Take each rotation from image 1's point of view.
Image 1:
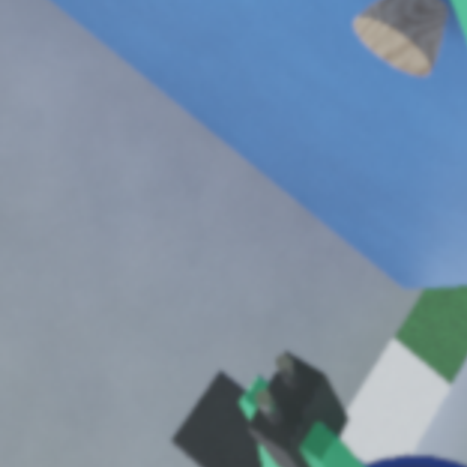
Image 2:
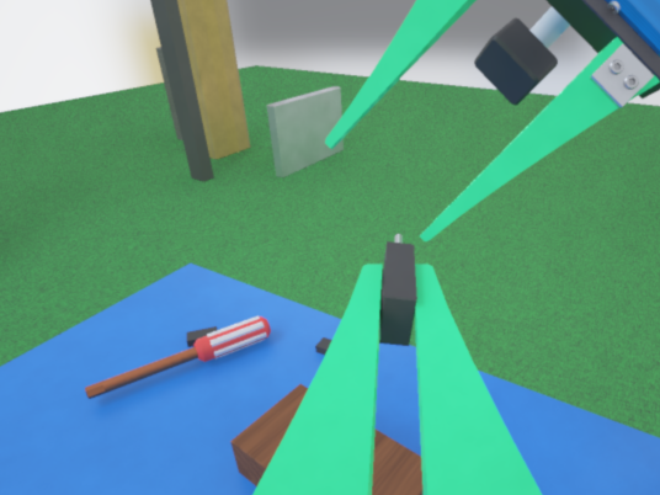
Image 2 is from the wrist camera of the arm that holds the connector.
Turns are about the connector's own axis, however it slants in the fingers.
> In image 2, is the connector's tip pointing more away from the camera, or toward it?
Away

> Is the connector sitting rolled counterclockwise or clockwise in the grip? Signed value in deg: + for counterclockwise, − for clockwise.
7

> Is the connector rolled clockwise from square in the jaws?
No
